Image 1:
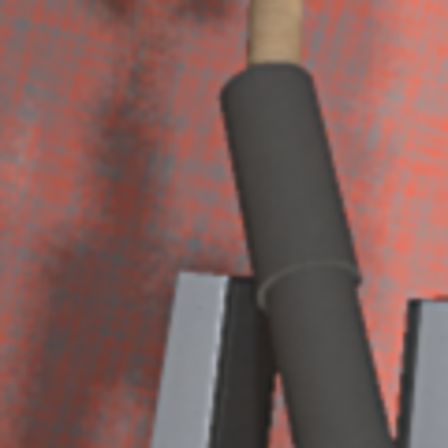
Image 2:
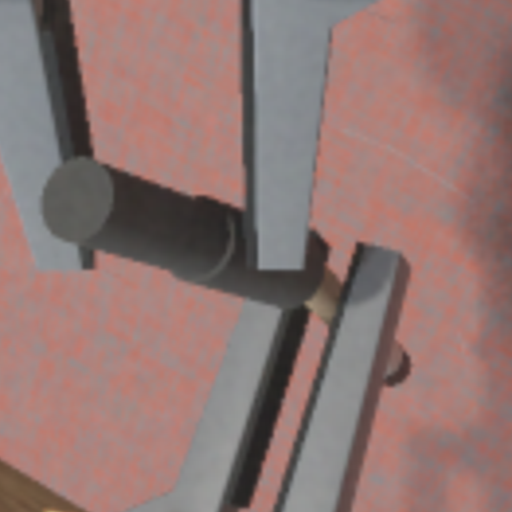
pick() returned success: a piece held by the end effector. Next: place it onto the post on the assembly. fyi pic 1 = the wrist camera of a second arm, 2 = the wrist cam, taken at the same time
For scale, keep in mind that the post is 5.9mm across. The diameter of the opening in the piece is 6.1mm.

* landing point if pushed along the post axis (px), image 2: (295, 275)
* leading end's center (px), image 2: (290, 269)
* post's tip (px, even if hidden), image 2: (295, 262)
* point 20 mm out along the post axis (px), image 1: (265, 250)
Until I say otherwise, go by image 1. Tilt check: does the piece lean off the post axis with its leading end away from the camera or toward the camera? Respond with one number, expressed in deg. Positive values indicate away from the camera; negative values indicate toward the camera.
+9
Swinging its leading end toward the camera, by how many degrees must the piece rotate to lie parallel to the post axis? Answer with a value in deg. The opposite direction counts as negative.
+9
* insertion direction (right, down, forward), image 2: [0.22, 0.25, 0.94]
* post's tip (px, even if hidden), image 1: (273, 71)
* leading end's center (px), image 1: (266, 89)
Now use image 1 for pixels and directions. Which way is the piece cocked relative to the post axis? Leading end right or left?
left
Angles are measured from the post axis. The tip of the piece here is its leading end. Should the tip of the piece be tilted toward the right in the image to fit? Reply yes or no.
yes
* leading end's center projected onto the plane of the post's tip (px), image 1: (267, 64)
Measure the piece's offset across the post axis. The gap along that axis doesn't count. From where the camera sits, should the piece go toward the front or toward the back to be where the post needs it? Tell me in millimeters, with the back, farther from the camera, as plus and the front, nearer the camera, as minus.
+1.5 mm
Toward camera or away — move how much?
1.5 mm away from the camera.
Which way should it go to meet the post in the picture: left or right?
Right
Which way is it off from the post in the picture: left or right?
Left
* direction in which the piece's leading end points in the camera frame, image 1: [-0.22, -0.72, 0.65]
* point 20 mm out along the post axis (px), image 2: (258, 223)
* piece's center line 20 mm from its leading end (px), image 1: (302, 256)
